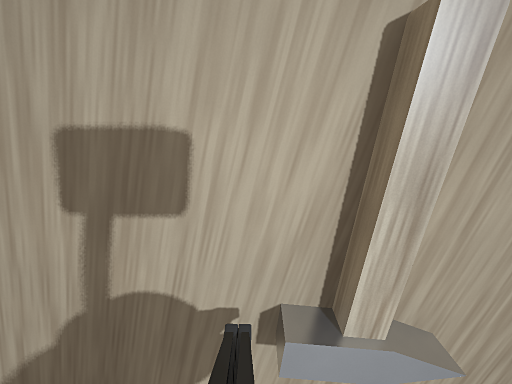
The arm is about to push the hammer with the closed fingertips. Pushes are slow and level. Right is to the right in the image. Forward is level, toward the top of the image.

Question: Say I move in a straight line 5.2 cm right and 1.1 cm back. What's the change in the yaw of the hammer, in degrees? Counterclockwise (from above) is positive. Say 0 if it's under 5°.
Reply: 9
